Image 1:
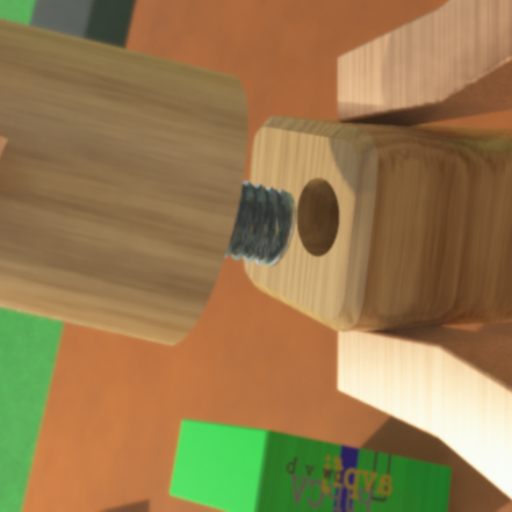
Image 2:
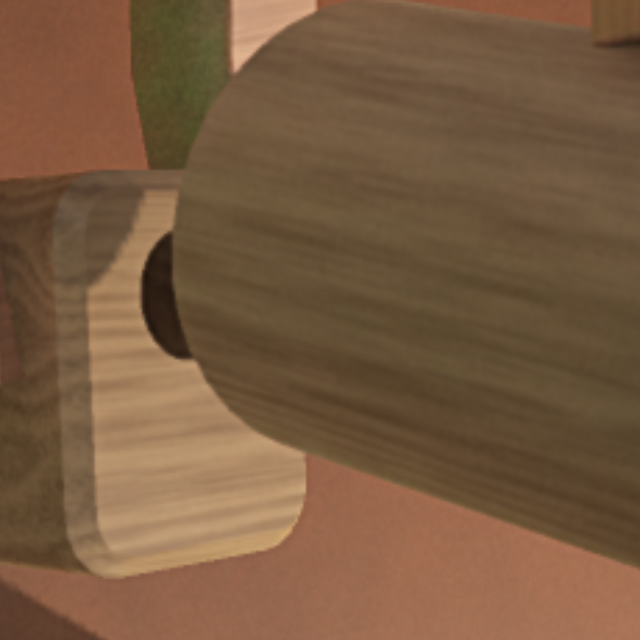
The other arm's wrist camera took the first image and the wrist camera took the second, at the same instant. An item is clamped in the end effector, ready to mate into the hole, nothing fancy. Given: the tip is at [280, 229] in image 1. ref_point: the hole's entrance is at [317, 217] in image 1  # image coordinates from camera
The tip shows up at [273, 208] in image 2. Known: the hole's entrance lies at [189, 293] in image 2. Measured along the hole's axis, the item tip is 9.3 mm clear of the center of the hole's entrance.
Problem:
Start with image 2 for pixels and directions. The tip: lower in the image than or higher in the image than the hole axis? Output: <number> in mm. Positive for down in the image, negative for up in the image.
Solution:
-6.4
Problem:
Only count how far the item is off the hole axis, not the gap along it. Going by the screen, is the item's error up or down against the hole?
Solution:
The error is up on the screen.
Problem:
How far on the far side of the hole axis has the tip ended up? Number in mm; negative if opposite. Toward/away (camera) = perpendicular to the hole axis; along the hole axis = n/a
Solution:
0.5
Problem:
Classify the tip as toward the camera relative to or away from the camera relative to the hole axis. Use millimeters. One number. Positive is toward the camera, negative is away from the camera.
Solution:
-0.5
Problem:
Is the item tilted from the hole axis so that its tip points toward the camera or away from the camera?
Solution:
away
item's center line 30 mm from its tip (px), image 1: [44, 173]
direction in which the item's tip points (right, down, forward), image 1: [0.94, 0.21, 0.25]
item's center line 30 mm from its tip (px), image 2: [541, 273]
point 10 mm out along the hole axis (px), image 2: [279, 291]
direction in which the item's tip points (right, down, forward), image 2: [-0.54, -0.19, 0.82]
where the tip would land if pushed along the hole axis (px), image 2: [189, 213]
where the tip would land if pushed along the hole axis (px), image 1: [343, 229]
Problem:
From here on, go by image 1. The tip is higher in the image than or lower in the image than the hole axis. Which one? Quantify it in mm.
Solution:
lower, 1.6 mm
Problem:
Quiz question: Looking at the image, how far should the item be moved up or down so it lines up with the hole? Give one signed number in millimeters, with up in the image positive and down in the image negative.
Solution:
+1.6 mm
